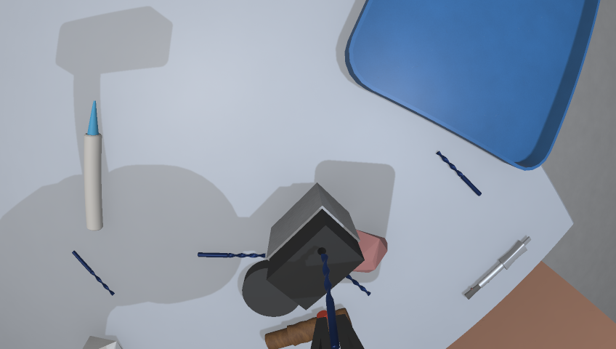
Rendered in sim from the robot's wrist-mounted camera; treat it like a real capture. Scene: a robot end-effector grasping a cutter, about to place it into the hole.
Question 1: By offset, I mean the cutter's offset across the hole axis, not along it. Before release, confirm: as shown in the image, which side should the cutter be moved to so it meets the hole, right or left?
Left
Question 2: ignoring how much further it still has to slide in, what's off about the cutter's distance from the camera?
it's too close
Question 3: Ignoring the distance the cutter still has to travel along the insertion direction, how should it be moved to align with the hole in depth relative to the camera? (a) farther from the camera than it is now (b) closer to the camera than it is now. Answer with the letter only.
a
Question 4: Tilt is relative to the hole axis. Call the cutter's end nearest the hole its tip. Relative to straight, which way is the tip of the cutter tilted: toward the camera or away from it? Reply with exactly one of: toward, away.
toward
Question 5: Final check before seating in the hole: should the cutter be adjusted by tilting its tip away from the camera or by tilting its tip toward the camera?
It should be adjusted by tilting its tip 17.8° away from the camera.
